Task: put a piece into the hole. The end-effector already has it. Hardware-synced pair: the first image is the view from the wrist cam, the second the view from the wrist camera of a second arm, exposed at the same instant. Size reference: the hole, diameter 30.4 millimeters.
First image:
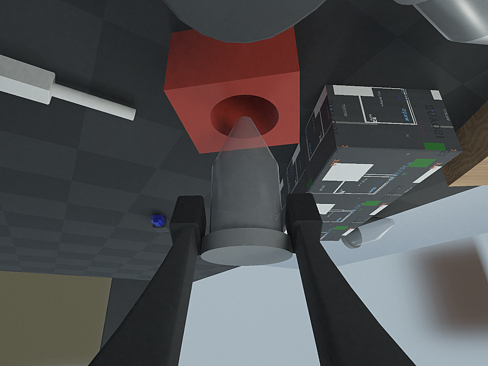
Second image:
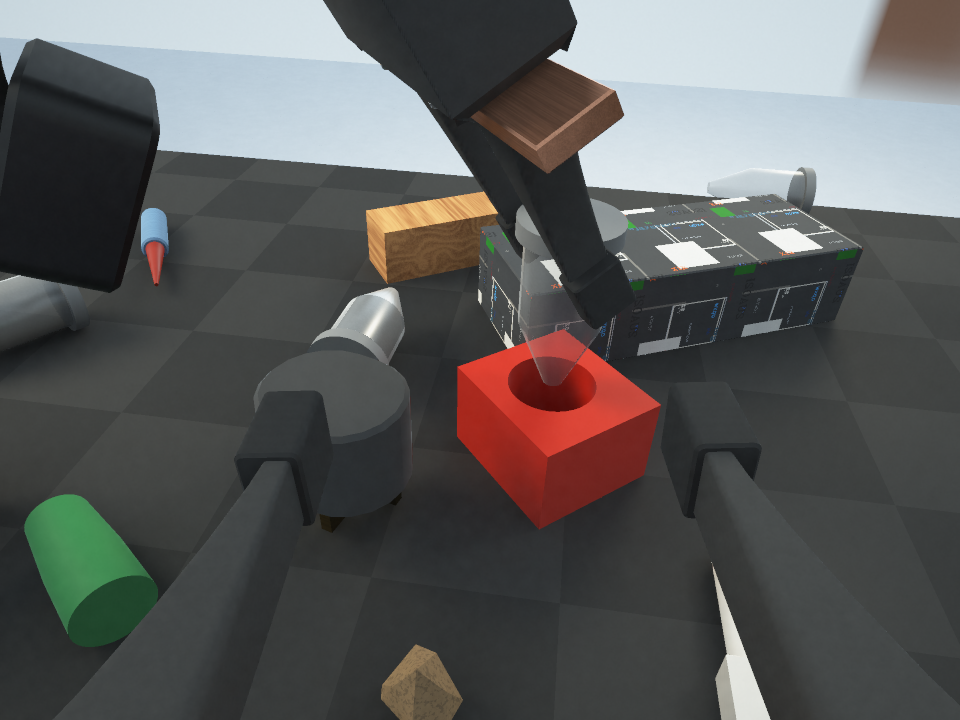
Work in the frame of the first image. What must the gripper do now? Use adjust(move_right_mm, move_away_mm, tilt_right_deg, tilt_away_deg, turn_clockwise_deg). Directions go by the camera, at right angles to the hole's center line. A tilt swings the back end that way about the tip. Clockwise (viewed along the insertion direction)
adjust(0.0, 0.0, 0, 0, 0)

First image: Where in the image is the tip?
[244, 121]

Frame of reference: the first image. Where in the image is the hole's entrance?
[244, 118]

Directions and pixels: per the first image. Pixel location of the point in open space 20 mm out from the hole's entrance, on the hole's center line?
[245, 157]

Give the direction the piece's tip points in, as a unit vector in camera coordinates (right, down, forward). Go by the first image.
[-0.01, -0.90, 0.44]

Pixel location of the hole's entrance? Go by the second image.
[552, 382]

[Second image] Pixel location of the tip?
[552, 380]

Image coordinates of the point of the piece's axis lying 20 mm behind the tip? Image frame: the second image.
[558, 331]

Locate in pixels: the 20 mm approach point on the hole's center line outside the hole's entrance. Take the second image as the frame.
[557, 334]

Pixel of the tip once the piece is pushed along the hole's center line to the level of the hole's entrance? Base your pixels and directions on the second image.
[552, 382]

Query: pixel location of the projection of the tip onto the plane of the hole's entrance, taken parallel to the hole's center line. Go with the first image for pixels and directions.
[244, 118]
